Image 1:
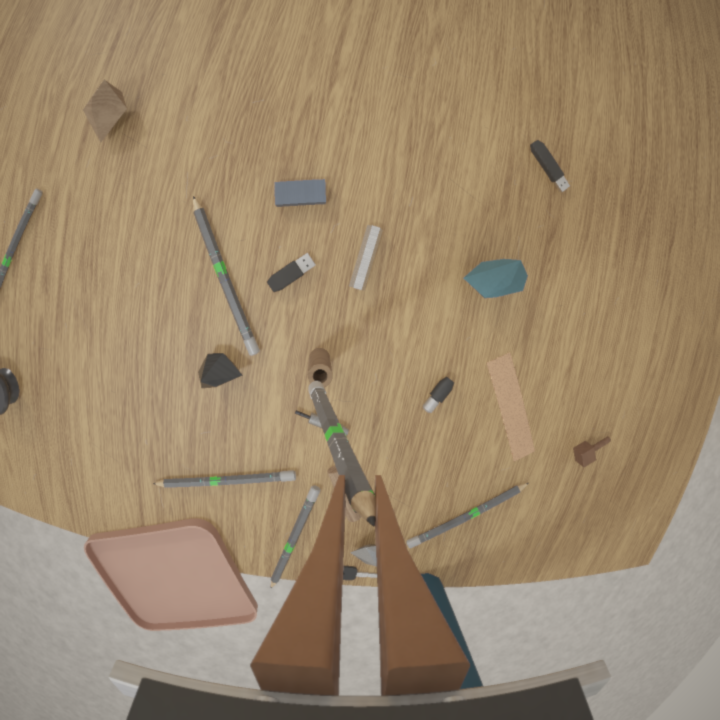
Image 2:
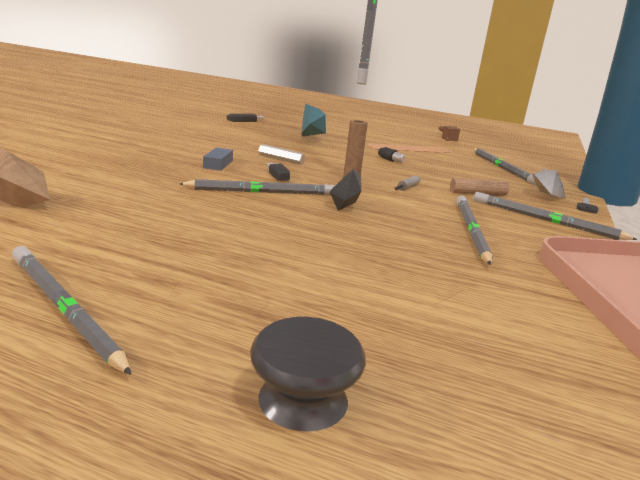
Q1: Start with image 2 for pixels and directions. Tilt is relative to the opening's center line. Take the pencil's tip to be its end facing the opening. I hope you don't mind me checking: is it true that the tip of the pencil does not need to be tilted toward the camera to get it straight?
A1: Yes
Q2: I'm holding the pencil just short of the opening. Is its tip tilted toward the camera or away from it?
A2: Toward the camera.
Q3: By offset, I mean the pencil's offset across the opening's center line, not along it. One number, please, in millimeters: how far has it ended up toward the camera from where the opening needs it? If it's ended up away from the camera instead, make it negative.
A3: +2.8 mm
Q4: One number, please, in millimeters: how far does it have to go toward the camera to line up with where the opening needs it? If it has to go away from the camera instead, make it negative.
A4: -2.8 mm
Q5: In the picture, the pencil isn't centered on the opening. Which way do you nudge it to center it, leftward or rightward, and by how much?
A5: Rightward, 2.3 mm
